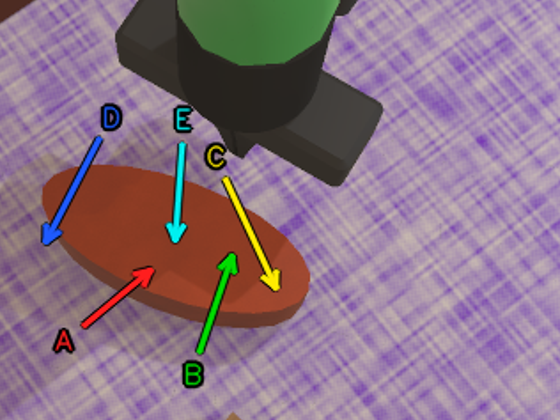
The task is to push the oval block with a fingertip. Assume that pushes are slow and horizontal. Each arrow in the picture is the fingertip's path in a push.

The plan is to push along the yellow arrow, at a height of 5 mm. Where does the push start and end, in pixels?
From (225, 179) to (275, 287)

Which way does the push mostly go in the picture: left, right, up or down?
down

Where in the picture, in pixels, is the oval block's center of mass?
(175, 248)

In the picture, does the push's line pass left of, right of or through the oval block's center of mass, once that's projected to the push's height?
Right of it

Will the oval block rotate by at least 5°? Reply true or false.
true
